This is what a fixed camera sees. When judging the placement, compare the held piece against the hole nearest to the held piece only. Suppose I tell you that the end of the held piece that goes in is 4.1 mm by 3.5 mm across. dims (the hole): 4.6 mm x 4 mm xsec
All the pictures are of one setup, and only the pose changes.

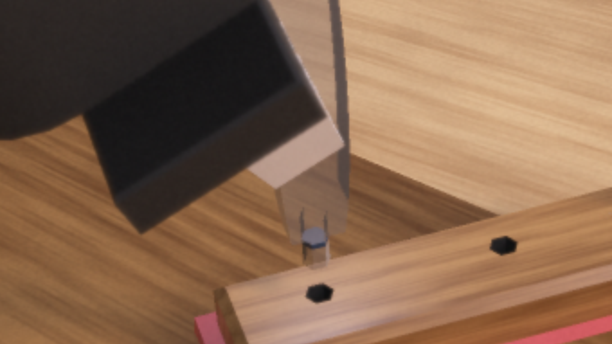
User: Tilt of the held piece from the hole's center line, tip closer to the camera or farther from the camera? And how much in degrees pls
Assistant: 0°

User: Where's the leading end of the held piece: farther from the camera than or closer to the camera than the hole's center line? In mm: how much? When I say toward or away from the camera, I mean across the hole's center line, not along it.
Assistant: 0.0 mm
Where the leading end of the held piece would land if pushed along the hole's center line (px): [319, 293]
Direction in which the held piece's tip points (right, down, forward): [0.09, 0.67, 0.74]

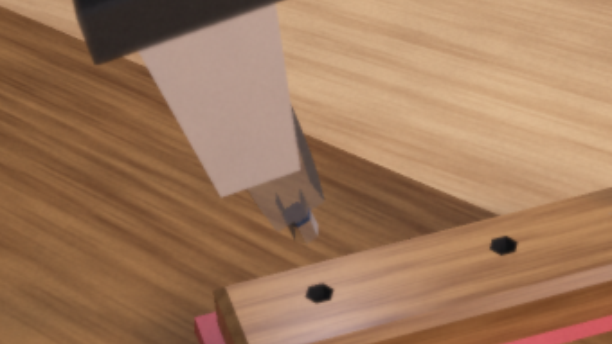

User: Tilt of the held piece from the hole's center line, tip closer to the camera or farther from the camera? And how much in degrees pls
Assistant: Farther, 10°

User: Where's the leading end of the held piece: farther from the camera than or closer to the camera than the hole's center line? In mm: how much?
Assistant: Farther, 0.6 mm
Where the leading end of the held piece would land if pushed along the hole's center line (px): [311, 291]
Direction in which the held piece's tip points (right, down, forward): [0.32, 0.50, 0.81]
